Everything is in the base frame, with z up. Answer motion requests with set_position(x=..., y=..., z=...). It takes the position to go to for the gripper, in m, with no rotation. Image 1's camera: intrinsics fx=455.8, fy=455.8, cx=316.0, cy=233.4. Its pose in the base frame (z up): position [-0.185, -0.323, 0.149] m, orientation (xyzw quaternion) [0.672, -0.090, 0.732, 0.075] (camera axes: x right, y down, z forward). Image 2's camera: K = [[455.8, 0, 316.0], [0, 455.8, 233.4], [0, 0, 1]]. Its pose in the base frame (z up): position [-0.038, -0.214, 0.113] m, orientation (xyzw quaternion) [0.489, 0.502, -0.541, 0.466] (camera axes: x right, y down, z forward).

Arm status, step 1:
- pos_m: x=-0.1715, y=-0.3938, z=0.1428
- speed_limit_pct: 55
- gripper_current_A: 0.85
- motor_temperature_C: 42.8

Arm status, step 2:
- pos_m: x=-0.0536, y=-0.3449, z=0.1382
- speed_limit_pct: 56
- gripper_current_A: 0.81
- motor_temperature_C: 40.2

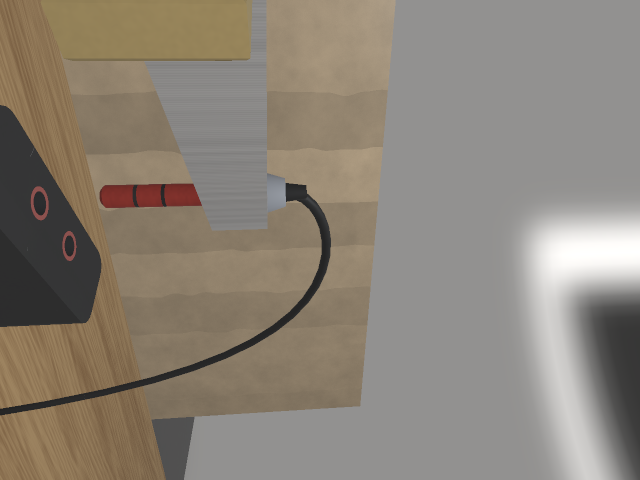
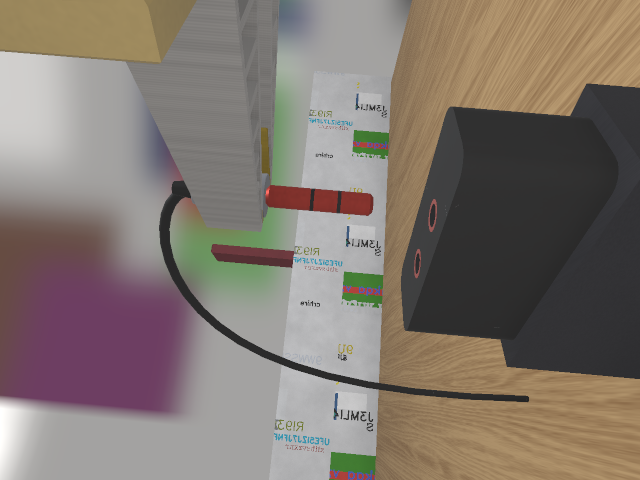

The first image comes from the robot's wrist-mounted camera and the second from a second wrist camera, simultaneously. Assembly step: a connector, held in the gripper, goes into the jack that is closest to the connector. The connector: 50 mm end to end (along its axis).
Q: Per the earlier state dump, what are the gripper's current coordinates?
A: x=-0.0536, y=-0.3449, z=0.1382
